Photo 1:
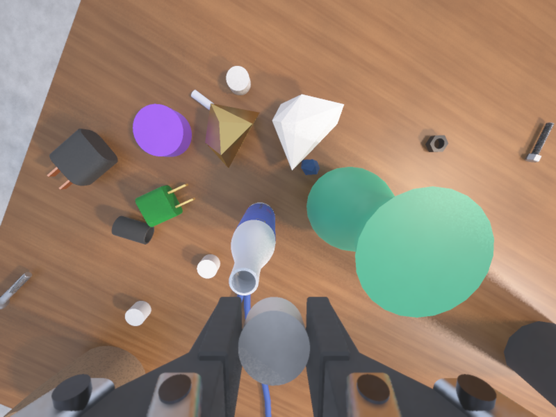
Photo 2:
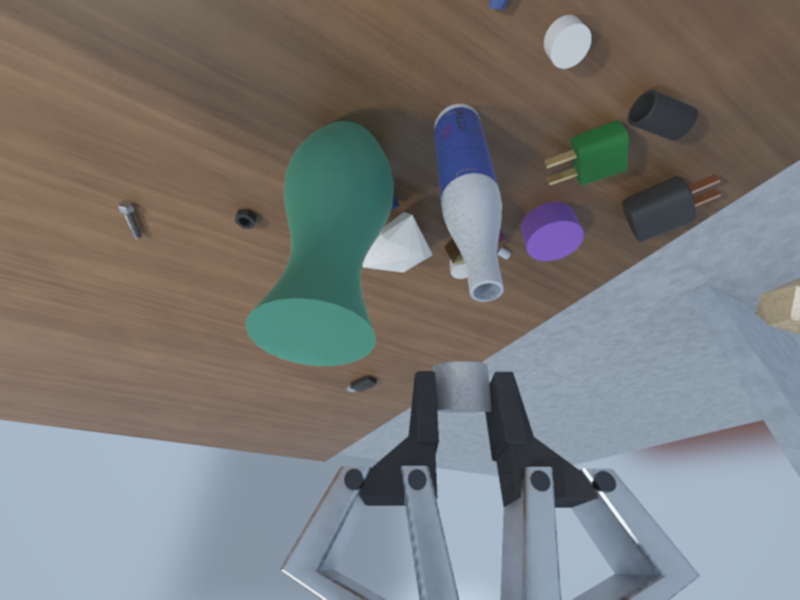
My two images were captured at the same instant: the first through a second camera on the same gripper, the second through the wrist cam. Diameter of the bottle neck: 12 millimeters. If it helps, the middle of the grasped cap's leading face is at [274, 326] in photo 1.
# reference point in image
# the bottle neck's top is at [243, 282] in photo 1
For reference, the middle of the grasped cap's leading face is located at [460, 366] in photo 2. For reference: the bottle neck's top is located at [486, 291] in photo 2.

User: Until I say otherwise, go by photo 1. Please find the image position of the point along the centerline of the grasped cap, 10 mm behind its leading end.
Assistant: [274, 341]
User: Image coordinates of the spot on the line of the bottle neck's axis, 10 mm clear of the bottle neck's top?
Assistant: [240, 294]
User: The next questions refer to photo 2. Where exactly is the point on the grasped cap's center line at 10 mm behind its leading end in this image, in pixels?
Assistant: [462, 398]
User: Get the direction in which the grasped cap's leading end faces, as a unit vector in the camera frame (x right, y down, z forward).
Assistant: [0.00, -0.93, 0.36]
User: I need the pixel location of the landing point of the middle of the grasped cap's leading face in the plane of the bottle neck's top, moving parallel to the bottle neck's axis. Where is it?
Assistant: [452, 293]
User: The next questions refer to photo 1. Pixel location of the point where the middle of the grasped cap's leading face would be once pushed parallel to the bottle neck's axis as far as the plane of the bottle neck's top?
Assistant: [274, 280]
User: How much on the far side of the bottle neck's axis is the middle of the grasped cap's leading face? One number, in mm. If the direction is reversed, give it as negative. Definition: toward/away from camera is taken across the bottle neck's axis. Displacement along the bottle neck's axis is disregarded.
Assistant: -2.4
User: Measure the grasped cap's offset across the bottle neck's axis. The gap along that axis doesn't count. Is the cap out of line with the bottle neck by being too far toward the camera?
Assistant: Yes
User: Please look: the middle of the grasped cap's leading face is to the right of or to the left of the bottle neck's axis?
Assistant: right
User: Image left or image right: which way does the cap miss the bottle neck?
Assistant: Image right
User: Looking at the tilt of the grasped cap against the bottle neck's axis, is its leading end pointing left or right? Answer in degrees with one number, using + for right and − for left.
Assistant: 2
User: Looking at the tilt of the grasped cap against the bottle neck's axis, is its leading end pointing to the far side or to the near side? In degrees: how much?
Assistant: 16° to the far side
